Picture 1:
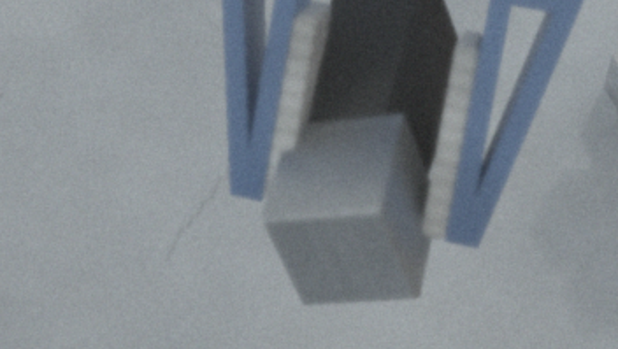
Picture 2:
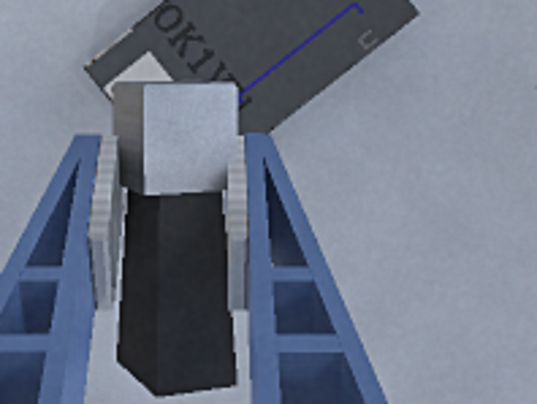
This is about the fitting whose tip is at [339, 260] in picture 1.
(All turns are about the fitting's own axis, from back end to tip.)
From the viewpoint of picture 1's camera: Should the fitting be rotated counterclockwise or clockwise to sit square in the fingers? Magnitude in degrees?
clockwise, 23.6°
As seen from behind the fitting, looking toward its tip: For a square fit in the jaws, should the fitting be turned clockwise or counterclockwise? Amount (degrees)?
counterclockwise, 23.6°
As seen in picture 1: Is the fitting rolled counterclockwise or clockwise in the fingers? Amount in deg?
counterclockwise, 23.6°
